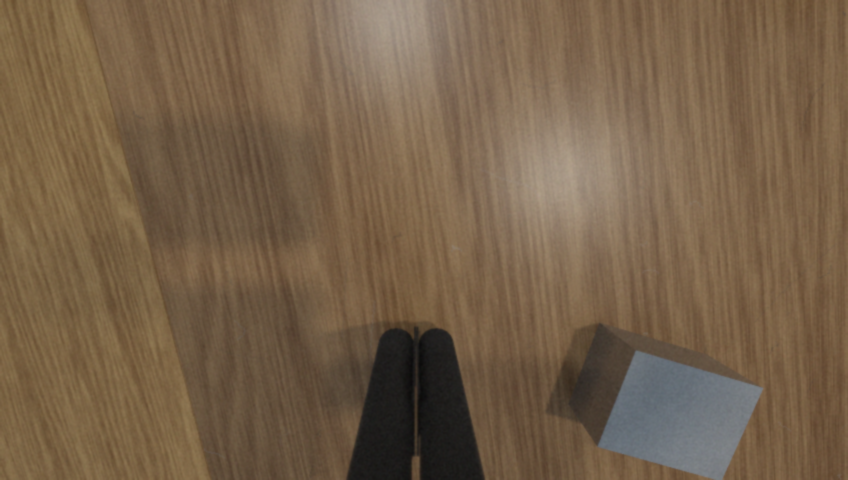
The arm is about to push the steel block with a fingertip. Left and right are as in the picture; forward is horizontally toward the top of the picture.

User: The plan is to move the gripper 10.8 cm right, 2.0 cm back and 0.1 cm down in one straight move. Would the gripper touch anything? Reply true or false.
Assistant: true
